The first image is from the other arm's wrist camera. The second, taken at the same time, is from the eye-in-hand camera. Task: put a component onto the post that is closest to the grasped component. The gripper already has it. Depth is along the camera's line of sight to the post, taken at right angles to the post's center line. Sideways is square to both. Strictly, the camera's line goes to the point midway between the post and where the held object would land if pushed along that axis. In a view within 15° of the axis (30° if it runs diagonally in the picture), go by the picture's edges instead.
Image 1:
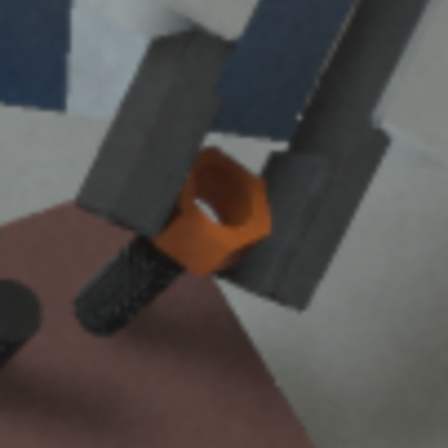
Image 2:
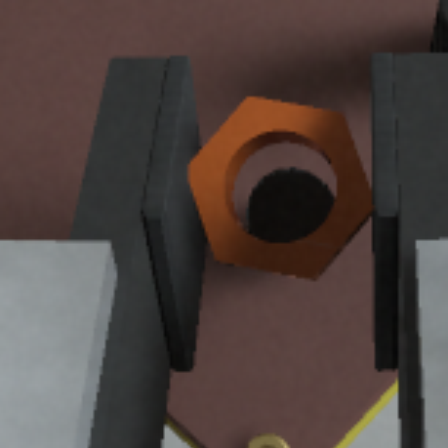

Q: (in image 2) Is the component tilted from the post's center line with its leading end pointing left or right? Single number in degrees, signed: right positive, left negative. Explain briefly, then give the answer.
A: Leading end at (285, 195)
10 mm back along its center line: (278, 185)
If it were straight, that would be at (278, 181)
The difference has a component of 0.3 px left
At about 10.7 px/mm, that's 0.3 / 10.7 = 0.0 mm
Its rear end leans asin(0.0 / 10) = 0° that way
Final answer: 0

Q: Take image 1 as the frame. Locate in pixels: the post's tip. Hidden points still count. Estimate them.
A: (167, 246)

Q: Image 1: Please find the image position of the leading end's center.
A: (192, 226)

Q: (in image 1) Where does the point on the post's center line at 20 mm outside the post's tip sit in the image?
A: (237, 180)

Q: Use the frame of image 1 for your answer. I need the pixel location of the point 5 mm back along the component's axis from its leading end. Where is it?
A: (210, 208)

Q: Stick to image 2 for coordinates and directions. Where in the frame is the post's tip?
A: (290, 212)

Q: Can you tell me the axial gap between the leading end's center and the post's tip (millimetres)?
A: 7.8 mm

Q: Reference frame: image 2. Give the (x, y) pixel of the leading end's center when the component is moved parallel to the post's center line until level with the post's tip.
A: (290, 204)

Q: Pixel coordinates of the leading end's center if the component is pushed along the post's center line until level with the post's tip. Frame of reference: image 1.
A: (166, 250)
